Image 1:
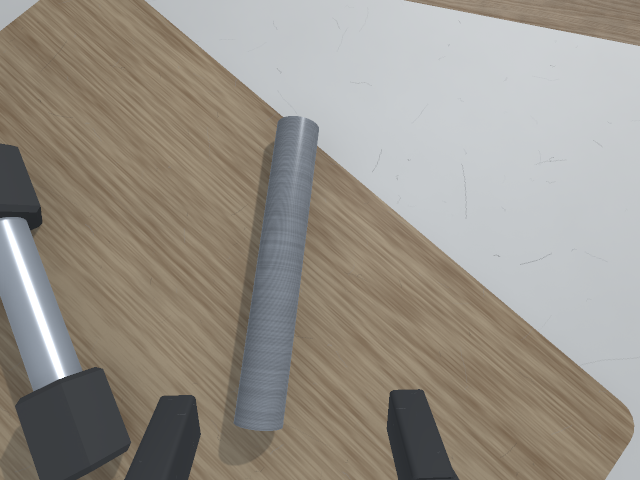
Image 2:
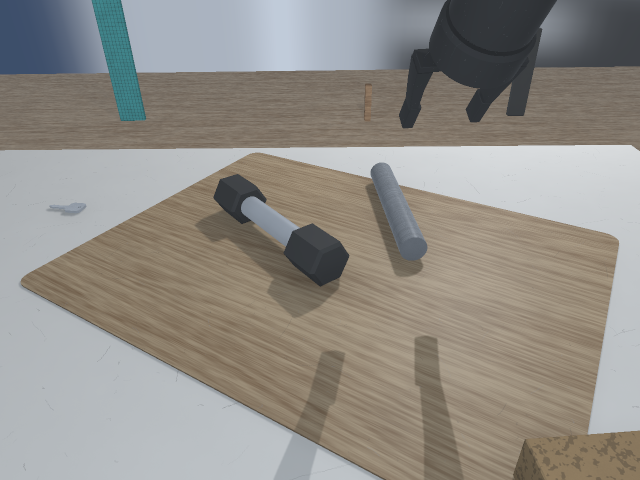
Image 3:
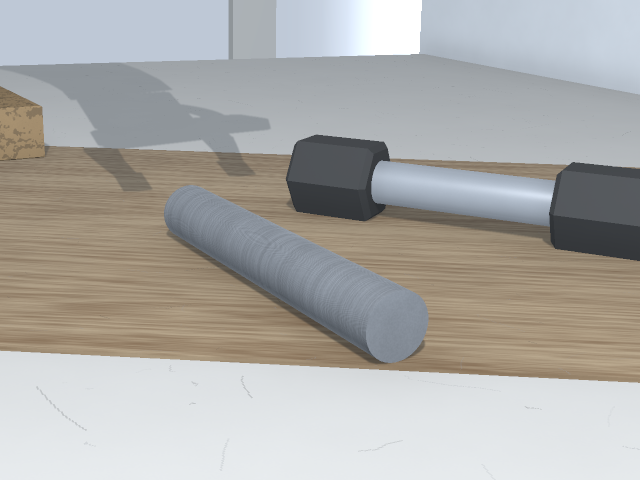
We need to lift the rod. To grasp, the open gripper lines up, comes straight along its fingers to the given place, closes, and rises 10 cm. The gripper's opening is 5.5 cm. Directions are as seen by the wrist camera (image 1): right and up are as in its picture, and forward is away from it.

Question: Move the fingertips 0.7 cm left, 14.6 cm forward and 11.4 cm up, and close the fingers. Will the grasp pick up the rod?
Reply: Yes.

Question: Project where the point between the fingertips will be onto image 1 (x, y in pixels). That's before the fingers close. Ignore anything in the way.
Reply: (297, 141)

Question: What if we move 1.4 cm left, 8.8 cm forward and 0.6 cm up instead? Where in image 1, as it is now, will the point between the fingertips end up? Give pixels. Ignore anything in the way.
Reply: (277, 327)

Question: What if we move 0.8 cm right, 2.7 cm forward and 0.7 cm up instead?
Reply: (320, 361)

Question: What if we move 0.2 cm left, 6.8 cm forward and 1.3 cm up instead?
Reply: (299, 322)

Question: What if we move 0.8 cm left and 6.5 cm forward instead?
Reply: (286, 352)

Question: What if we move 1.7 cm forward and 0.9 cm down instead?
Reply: (297, 418)

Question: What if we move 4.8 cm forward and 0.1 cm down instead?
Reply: (301, 365)

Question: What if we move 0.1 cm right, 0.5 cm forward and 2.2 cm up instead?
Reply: (297, 333)

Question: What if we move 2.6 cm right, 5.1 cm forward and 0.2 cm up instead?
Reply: (363, 357)
